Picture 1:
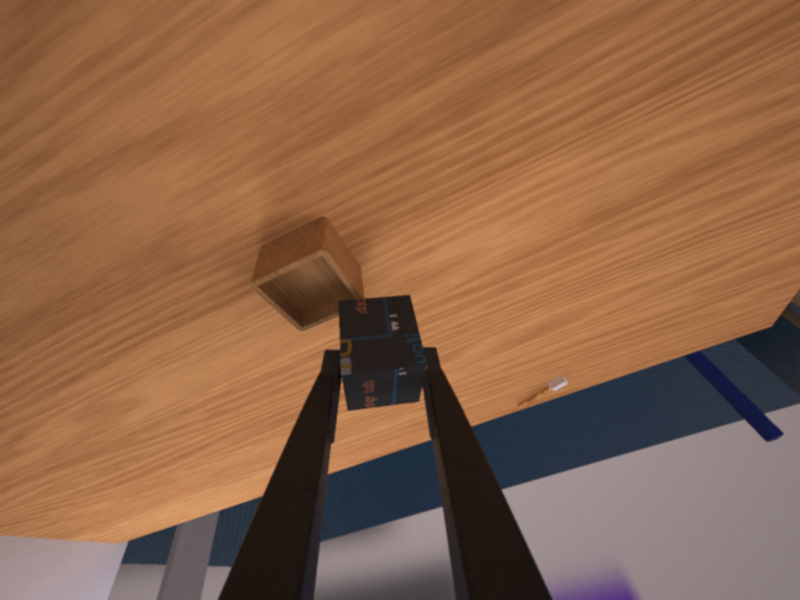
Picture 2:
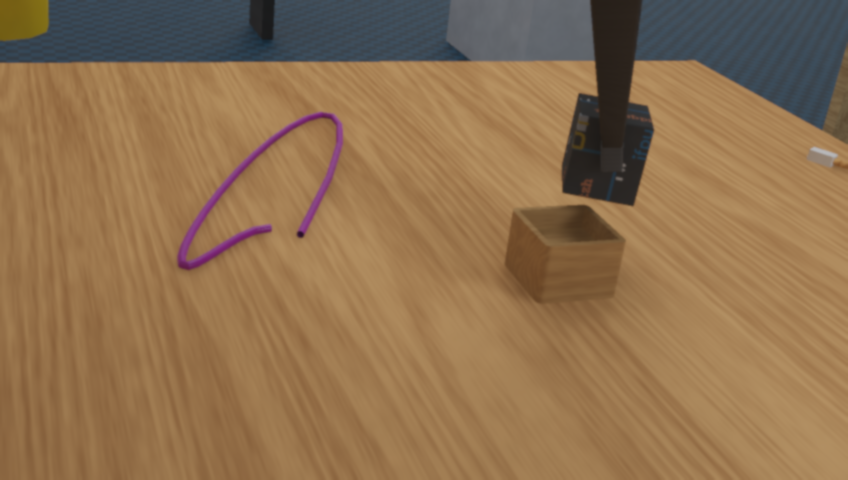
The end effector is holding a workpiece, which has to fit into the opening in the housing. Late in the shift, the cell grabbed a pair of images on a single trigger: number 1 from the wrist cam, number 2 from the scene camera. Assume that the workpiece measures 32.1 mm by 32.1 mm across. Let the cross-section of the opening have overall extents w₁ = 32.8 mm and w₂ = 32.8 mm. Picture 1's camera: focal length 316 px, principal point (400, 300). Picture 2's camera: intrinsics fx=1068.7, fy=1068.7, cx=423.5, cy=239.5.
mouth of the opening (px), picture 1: (311, 295)
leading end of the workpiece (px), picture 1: (374, 319)
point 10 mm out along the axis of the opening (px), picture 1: (310, 310)
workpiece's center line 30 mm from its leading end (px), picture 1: (382, 374)
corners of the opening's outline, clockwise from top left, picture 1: (256, 286), (322, 255), (359, 303), (302, 327)
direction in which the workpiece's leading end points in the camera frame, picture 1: [-0.16, -0.73, 0.66]
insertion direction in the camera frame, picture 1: [-0.16, -0.70, 0.70]
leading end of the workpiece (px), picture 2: (596, 186)
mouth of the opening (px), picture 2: (568, 224)
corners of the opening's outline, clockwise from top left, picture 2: (518, 210), (584, 207), (619, 239), (550, 243)
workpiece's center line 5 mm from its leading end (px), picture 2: (598, 176)
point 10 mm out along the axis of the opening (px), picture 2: (572, 203)
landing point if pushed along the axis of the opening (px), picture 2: (593, 202)
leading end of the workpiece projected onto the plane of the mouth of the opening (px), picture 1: (373, 307)
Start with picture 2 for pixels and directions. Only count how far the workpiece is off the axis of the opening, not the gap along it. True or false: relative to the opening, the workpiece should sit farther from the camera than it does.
False
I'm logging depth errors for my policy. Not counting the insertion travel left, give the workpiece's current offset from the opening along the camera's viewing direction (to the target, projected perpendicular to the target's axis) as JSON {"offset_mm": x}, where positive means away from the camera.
{"offset_mm": 29.6}
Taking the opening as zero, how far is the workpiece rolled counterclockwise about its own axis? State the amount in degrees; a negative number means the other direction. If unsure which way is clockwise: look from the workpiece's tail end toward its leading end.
-25.3
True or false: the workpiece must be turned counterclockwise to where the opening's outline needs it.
True
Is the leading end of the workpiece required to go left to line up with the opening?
yes
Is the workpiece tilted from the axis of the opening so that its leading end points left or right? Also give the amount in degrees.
left, 3.0°
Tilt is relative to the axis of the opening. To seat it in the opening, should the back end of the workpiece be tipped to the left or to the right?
left
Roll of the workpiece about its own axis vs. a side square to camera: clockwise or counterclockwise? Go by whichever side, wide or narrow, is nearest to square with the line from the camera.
counterclockwise
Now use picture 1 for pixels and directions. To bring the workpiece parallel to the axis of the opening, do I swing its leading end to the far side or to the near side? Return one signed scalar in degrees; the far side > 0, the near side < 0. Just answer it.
3.0
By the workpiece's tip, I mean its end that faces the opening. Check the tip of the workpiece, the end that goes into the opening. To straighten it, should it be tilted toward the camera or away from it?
Away from it
